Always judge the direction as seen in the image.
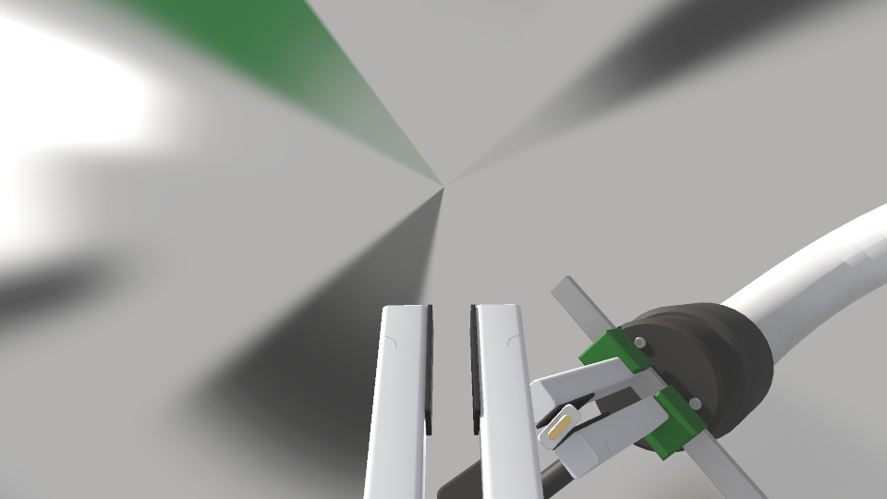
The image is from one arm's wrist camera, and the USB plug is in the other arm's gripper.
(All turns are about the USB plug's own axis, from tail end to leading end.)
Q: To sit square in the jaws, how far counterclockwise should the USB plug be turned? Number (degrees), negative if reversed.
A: -9

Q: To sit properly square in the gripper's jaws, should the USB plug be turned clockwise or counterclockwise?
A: clockwise
